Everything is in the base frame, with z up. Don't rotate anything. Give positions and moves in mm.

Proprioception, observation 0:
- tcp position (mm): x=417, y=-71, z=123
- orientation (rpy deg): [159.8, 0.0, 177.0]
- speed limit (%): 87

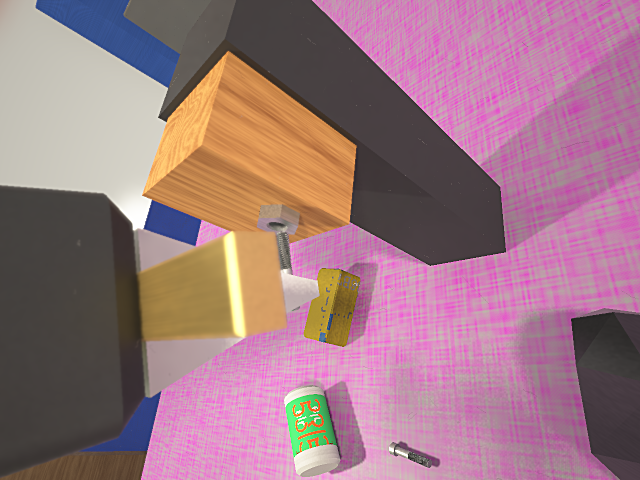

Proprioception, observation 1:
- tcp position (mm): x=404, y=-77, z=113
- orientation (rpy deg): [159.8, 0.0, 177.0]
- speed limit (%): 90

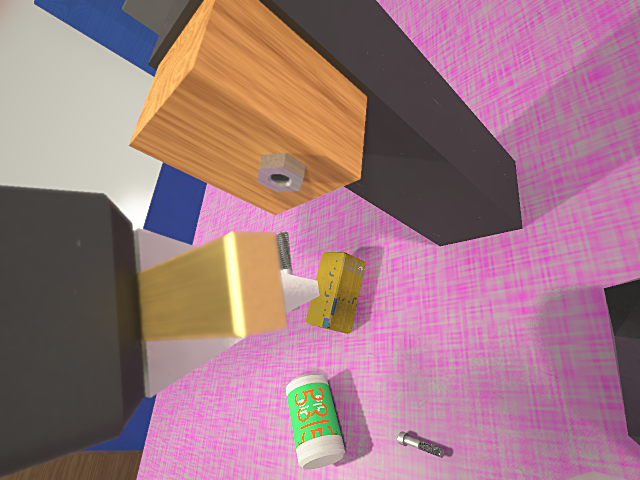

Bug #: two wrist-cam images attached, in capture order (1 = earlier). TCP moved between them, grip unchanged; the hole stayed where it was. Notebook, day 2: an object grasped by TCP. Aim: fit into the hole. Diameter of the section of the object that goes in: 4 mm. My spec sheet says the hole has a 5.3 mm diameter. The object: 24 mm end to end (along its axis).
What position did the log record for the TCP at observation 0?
x=417, y=-71, z=123

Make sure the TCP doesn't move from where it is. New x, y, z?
x=404, y=-77, z=113
